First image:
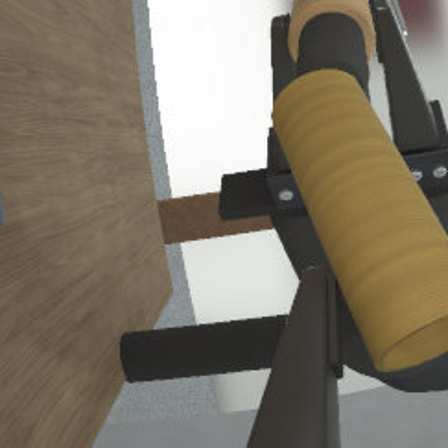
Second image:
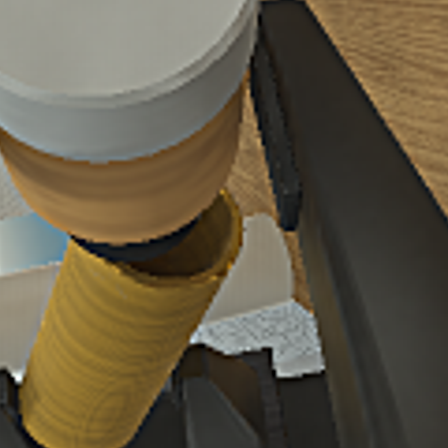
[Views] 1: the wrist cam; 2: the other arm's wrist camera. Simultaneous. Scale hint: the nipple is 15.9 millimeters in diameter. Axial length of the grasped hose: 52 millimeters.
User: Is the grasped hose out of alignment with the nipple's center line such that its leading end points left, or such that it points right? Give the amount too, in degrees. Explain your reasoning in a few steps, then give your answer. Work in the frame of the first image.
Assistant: Leading end at (316, 106)
50 mm back along its center line: (428, 329)
If it were straight, that would be at (313, 312)
The difference has a component of 120.4 px right
At about 7.24 px/mm, that's 120.4 / 7.24 = 16.6 mm
Its tail end leans asin(16.6 / 50) = 19° that way, so its leading end points left
=> 19 deg left
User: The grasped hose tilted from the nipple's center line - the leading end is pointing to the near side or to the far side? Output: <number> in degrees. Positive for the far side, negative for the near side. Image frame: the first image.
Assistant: -13
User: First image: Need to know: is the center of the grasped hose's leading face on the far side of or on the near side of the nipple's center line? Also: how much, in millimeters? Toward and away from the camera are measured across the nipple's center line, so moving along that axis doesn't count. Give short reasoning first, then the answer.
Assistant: Leading end at (316, 106), nipple at (333, 87)
Gap along the axis ≈ 5.4 mm
Pushed straight on, it lands at (316, 92)
Its miss has a component of 5.1 px to the far side
Scale that way ≈ 4.22 px/mm
Offset = 5.1 / 4.22 = 1.2 mm
=> 1.2 mm to the far side
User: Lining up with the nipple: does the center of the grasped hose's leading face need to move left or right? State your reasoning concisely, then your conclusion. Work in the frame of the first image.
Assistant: Leading end at (316, 106), nipple at (333, 87)
Gap along the axis ≈ 5.4 mm
Pushed straight on, it lands at (316, 92)
Its miss has a component of 16.2 px left
Scale that way ≈ 4.84 px/mm
Offset = 16.2 / 4.84 = 3.3 mm
=> right
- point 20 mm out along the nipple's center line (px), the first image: (334, 143)
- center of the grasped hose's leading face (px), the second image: (164, 218)
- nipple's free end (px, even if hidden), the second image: (131, 204)
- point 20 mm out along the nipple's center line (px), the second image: (137, 249)
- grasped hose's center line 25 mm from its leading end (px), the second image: (118, 320)
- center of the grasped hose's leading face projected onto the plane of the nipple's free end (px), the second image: (163, 204)
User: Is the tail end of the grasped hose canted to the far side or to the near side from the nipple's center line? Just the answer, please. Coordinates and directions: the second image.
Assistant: near side
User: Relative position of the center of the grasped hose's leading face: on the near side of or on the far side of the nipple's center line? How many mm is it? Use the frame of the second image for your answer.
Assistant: 0.4 mm to the near side
